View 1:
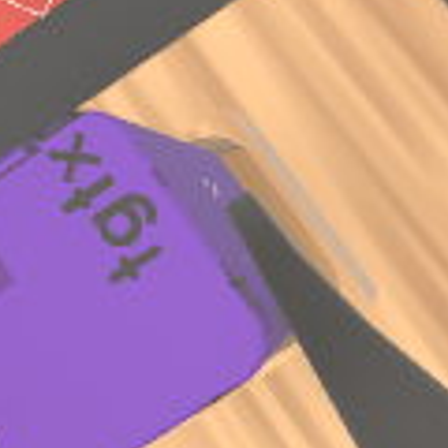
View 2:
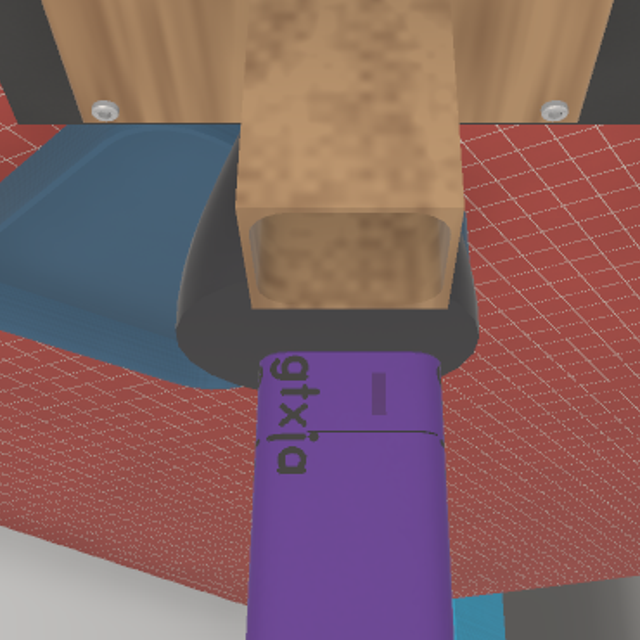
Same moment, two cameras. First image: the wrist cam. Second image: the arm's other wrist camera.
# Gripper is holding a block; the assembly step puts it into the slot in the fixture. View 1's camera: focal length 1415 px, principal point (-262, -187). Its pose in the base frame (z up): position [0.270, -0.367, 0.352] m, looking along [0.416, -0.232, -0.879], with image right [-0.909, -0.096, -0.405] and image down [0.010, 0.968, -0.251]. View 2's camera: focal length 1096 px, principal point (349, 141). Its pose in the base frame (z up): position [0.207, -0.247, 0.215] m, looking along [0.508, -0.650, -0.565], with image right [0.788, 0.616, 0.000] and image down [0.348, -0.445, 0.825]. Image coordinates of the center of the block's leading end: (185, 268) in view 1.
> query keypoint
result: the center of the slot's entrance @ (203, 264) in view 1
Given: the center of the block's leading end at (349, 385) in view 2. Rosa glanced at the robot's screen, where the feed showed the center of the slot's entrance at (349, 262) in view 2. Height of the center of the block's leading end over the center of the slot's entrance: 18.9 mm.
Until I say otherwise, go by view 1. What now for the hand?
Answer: It's lined up and straight, so push it straight in.
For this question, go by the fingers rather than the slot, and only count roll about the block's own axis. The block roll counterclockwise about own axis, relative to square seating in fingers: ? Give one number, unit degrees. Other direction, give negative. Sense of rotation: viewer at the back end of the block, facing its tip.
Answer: 0
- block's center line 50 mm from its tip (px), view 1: (118, 285)
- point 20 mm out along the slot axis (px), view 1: (184, 268)
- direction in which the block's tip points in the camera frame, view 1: [0.41, 0.25, 0.88]
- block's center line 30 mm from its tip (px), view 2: (350, 623)
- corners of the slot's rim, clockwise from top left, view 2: (245, 212), (454, 212), (440, 305), (259, 305)
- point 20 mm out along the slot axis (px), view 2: (349, 393)
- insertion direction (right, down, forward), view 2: [0.00, -0.82, 0.57]
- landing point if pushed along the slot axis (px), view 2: (349, 262)
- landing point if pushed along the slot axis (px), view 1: (203, 264)
